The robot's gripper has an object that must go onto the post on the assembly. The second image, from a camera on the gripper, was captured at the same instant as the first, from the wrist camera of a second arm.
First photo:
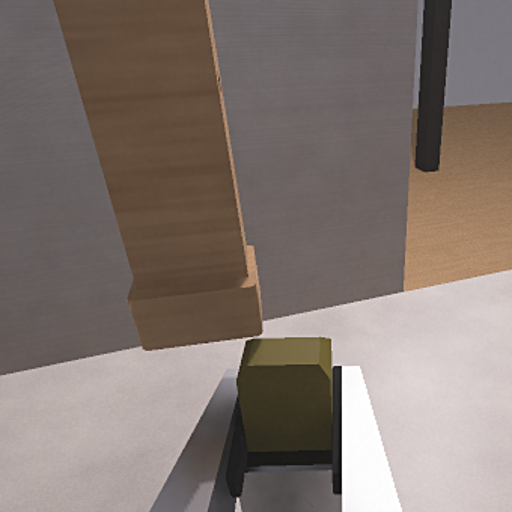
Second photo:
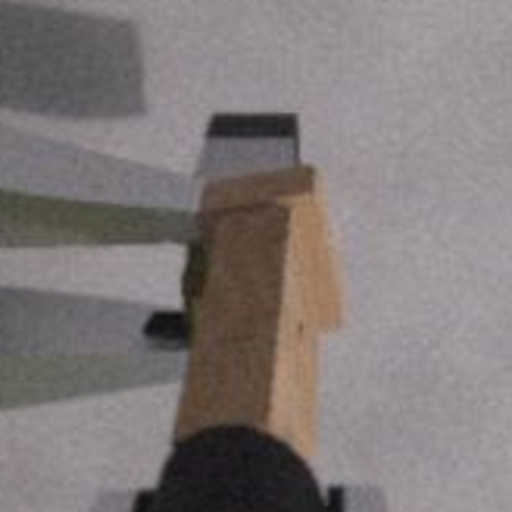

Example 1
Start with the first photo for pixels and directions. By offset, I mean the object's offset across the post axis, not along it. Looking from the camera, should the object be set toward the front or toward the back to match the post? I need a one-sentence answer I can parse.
It should be set toward the front.
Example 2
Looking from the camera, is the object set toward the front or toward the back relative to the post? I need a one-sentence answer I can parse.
It is set toward the back.
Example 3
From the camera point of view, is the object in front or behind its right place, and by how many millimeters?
Behind, 11 mm
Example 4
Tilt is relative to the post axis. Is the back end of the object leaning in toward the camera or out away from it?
away
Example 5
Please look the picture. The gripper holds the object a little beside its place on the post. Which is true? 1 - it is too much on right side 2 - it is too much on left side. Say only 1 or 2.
2
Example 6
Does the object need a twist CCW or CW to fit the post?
It needs a 9° twist CW.
